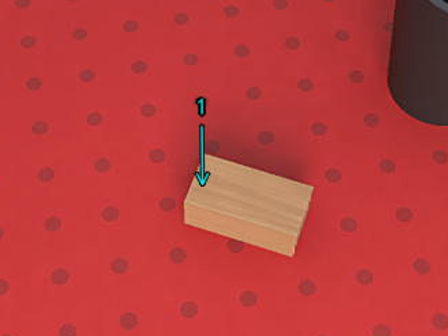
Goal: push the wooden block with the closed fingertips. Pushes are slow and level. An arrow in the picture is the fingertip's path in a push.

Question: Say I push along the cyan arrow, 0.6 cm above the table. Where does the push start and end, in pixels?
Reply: From (201, 125) to (202, 184)

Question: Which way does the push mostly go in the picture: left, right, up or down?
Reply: down

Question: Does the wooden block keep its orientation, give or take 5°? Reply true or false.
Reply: false
